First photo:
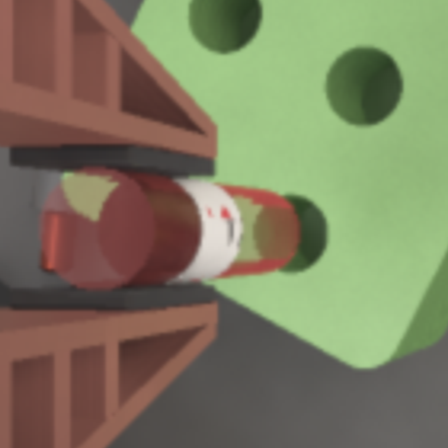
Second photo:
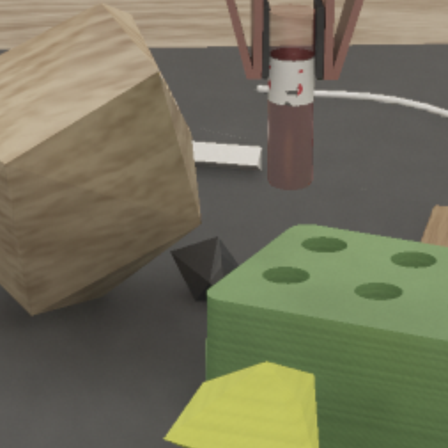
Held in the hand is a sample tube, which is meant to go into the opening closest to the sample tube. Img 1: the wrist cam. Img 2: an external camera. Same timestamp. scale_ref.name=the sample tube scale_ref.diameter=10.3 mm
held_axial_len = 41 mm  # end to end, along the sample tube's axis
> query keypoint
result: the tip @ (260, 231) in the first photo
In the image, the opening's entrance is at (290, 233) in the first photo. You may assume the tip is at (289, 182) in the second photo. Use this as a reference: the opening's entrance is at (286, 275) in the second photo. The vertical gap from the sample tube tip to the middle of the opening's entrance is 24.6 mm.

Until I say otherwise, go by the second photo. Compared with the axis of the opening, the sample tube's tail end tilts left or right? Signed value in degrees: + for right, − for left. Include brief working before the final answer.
Tip at (289, 182)
30 mm back along its center line: (291, 56)
If it were straight, that would be at (292, 55)
The difference has a component of 0.4 px left
At about 4.5 px/mm, that's 0.4 / 4.5 = 0.1 mm
Its tail end leans asin(0.1 / 30) = 0° that way
Answer: 0

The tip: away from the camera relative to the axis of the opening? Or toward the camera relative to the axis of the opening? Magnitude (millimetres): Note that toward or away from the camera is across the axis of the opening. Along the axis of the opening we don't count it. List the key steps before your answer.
The second photo: tip at (289, 182), opening at (286, 275)
The first photo: tip at (260, 231), opening at (290, 233)
Let g be the gap along the axis, d the offset away from the second photo's camera, and s the offset to the right in the second photo
s ≈ 0.4 mm
In the second photo it looks 21.1 mm out along the axis: 0.93 g + 0.36 d = 21.1
In the first photo it looks 3.5 mm out along the axis: 0.34 g + 0.94 d - 0.05 s = 3.5
Solving: g = 24.7 mm, d = -5.2 mm
Answer: 5.2 mm toward

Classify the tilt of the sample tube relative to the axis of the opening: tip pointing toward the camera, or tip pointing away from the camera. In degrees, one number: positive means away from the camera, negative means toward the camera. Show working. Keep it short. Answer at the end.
Tip at (289, 182)
30 mm back along its center line: (291, 56)
If it were straight, that would be at (292, 55)
The difference has a component of 1.3 px toward the camera
At about 1.18 px/mm, that's 1.3 / 1.18 = 1.1 mm
Its tail end leans asin(1.1 / 30) = 2° that way, so its tip points away from the camera
Answer: 2
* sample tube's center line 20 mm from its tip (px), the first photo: (194, 230)
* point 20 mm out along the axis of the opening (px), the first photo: (234, 232)
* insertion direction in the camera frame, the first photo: [0.18, -0.01, 0.98]
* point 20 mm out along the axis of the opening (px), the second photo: (287, 194)
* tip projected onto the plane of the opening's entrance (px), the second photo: (287, 283)
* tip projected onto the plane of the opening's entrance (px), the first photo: (325, 233)

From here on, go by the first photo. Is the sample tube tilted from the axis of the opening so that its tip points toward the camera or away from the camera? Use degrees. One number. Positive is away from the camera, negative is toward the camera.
2

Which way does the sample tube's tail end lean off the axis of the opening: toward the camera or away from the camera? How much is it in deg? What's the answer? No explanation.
2 deg toward
